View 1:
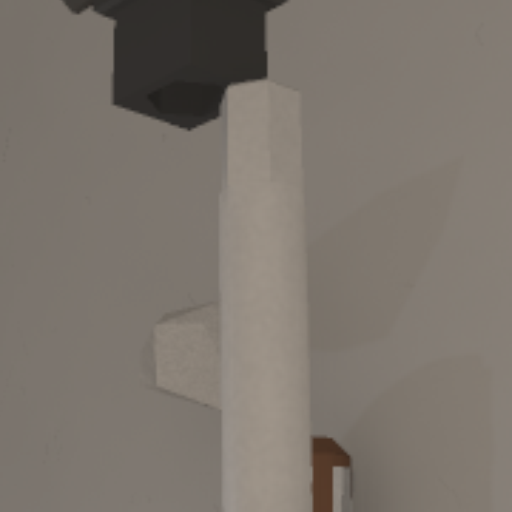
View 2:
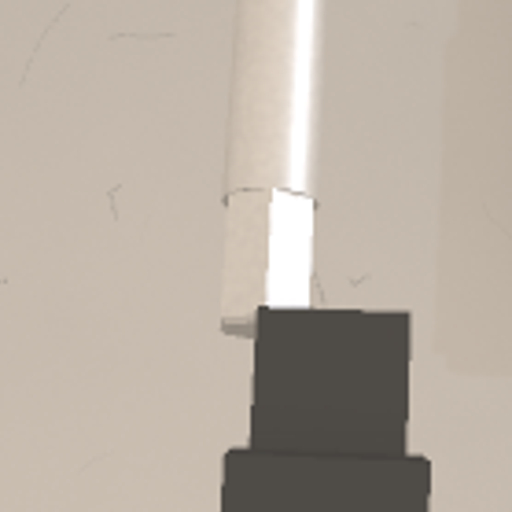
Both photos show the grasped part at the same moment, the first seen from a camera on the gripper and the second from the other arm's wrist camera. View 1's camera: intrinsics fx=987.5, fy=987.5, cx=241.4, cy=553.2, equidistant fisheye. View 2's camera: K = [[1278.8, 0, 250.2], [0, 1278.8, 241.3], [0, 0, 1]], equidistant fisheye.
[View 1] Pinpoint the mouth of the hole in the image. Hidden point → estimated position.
(189, 99)

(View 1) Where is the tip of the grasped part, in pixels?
(259, 94)

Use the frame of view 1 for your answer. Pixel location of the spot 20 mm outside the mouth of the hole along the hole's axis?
(190, 311)

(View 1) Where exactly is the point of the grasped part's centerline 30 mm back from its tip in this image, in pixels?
(266, 426)

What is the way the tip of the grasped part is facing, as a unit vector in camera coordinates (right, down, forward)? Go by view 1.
[-0.02, -1.00, 0.00]

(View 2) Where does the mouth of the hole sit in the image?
(333, 325)

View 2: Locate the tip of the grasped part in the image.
(262, 331)

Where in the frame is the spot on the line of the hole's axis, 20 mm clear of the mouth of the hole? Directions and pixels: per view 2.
(343, 68)

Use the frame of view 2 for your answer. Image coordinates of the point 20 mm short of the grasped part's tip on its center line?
(276, 83)

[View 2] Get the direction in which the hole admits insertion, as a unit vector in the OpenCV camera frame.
[-0.06, 0.95, -0.29]

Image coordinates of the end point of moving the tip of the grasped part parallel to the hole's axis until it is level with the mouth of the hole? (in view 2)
(262, 333)

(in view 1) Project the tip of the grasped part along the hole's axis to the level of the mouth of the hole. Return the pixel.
(259, 92)

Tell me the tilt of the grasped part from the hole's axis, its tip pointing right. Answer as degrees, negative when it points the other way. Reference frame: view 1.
0

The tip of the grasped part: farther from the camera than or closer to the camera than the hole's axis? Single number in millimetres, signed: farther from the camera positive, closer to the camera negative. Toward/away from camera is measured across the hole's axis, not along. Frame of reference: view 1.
-1.2

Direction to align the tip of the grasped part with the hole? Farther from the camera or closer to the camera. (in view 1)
farther

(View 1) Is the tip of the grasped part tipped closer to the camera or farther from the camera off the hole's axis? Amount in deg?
0°

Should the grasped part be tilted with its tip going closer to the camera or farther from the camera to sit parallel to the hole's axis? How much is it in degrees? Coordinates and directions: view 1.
0°

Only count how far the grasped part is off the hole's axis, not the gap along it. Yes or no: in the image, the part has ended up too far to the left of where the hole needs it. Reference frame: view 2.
Yes

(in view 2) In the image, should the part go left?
No
